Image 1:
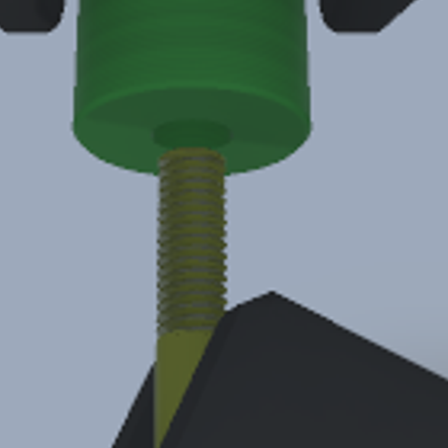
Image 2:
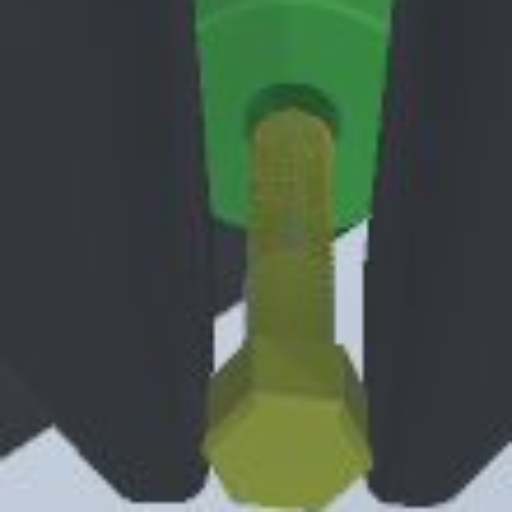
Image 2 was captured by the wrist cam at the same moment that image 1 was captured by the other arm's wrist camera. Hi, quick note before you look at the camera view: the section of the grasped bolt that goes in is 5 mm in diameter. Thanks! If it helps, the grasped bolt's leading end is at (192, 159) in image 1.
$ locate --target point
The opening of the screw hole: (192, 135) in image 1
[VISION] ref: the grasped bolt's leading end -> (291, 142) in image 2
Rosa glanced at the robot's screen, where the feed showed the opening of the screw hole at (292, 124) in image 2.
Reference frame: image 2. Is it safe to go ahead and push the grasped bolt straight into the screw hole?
Yes. It's lined up and straight, so slide it straight in.
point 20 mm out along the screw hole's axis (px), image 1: (192, 418)
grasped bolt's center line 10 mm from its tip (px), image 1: (192, 295)
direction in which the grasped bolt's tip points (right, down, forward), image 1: [0.00, -0.87, 0.50]
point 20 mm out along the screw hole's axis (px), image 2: (288, 344)
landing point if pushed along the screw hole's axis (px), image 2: (292, 124)
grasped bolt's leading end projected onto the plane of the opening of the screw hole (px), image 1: (192, 135)
